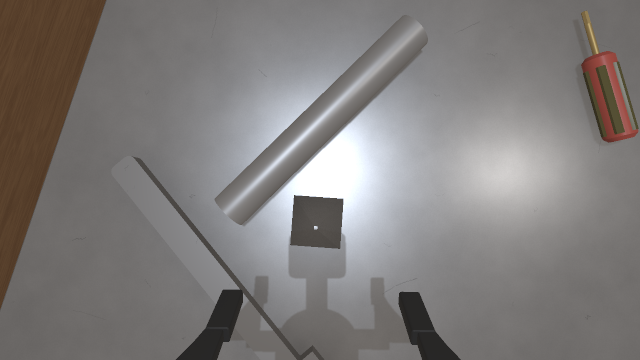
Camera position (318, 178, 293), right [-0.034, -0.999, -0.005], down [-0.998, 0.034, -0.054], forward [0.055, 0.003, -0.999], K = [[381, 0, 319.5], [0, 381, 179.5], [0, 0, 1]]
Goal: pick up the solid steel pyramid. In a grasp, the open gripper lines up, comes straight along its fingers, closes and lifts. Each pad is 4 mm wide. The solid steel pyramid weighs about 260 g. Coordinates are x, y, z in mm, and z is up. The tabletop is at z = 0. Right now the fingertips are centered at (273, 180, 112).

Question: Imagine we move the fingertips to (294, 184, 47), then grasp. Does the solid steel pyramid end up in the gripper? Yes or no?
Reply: No

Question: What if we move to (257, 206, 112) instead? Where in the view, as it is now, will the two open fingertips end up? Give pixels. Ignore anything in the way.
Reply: (188, 332) and (344, 334)

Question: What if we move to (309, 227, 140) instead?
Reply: (110, 226) and (291, 229)

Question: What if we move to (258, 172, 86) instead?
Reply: (268, 310) and (404, 312)

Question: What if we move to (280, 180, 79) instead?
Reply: (254, 268) and (386, 270)

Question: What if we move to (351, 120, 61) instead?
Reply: (355, 143) and (474, 144)

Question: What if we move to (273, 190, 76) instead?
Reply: (238, 280) and (368, 282)

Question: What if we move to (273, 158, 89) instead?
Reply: (292, 283) and (430, 285)
